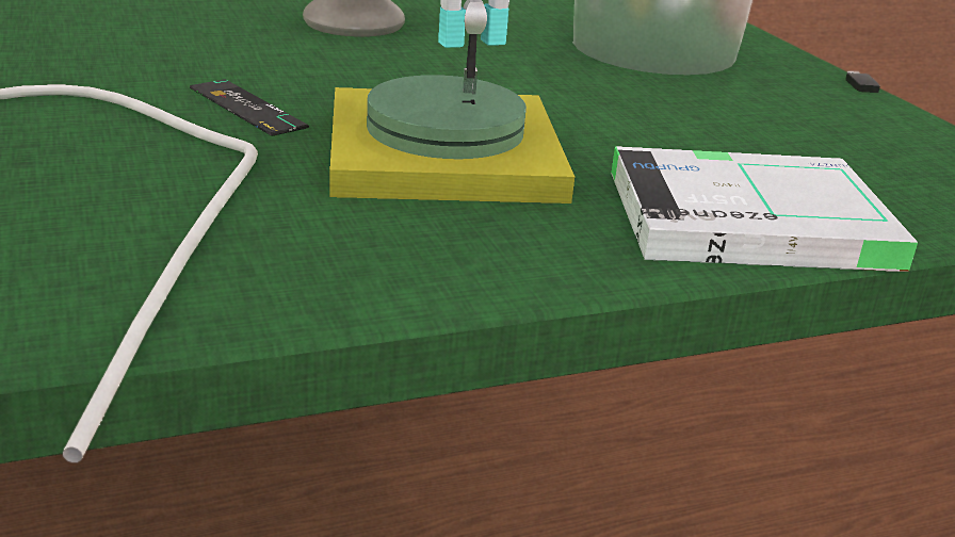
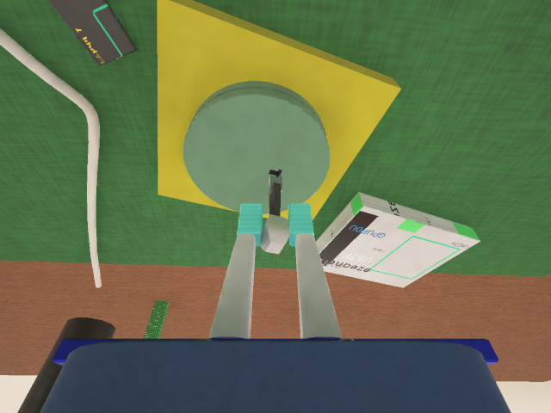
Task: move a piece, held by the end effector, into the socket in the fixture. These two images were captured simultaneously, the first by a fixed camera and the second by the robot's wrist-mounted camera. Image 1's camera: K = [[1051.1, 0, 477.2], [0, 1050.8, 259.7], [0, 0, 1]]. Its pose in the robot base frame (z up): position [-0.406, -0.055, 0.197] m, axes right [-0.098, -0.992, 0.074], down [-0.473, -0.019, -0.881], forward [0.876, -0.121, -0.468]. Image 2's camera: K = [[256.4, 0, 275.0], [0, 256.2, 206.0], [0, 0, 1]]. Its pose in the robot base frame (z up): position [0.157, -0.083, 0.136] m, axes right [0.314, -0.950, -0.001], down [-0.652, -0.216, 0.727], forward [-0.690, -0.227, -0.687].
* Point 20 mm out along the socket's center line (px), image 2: (274, 199)
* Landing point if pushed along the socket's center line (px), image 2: (274, 172)
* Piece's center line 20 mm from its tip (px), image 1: (471, 51)
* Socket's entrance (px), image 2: (275, 173)
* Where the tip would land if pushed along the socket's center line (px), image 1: (468, 101)

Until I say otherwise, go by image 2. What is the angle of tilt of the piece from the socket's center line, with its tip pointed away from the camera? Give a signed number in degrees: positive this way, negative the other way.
0
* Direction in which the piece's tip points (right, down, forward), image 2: [0.00, -0.72, 0.69]
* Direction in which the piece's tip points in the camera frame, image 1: [-0.07, 0.88, 0.46]
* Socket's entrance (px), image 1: (468, 101)
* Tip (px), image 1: (469, 92)
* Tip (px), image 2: (274, 178)
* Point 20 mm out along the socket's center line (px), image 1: (471, 61)

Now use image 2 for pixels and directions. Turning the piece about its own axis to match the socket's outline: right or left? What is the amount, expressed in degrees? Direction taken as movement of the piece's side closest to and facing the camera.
Hard to tell from this view: probably between 8° left and 20° right. I'd look again from closer, or from another side.
